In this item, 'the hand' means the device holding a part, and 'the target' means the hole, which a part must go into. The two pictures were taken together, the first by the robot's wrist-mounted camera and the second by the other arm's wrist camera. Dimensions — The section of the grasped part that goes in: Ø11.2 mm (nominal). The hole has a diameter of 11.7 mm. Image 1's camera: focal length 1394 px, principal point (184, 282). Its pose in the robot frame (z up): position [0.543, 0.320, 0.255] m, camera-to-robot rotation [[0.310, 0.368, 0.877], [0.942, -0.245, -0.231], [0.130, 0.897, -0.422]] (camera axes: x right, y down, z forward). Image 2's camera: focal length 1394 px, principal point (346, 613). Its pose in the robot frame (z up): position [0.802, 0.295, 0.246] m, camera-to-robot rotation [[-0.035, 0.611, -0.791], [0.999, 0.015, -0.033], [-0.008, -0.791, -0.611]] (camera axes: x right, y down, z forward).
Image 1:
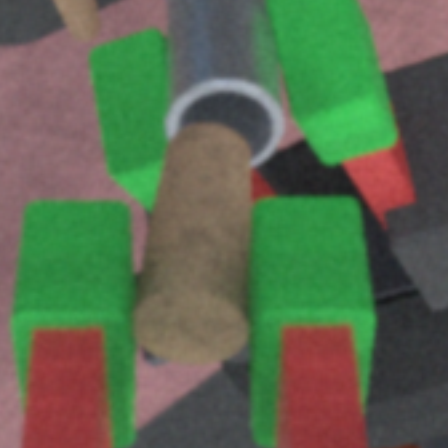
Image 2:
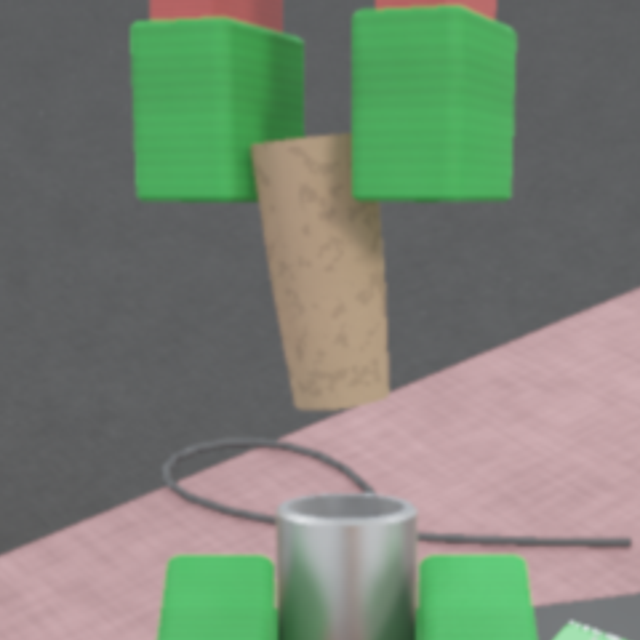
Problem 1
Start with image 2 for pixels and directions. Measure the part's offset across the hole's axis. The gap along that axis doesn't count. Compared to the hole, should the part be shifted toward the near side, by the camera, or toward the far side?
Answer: Toward the near side, 4.9 mm.

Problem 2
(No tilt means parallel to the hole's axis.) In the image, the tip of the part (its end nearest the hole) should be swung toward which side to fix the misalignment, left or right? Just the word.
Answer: left

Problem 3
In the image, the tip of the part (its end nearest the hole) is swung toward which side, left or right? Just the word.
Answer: right

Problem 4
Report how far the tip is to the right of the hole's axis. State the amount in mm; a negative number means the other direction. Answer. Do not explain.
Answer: -0.5
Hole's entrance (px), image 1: (225, 129)
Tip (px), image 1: (208, 154)
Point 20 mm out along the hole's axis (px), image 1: (229, 243)
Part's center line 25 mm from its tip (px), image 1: (189, 326)
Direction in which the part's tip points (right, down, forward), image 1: [0.09, -0.75, 0.65]
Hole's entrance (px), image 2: (346, 506)
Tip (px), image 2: (341, 399)
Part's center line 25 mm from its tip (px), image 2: (312, 141)
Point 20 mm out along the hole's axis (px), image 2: (346, 302)
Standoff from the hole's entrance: 10.0 mm
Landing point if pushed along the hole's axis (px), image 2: (342, 496)
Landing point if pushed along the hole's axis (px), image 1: (206, 100)
